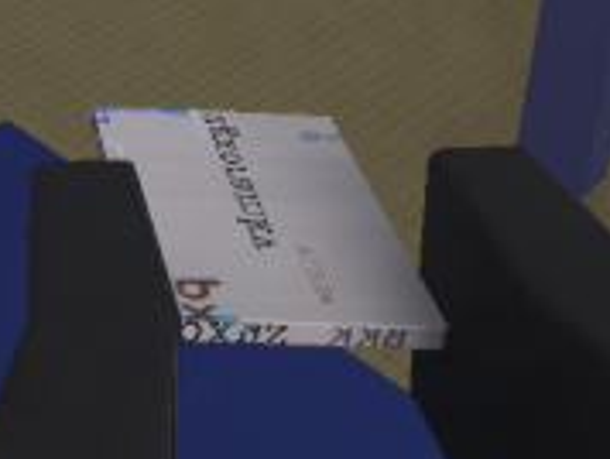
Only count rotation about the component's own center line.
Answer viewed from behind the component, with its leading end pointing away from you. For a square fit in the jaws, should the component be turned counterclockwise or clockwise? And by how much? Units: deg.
5 deg counterclockwise
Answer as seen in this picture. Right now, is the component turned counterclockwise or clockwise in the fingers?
clockwise
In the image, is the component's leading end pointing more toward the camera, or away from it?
away
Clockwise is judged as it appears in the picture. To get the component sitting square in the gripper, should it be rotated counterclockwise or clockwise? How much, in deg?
5 deg counterclockwise
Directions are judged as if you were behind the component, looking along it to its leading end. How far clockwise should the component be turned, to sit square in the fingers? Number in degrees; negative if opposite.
-5
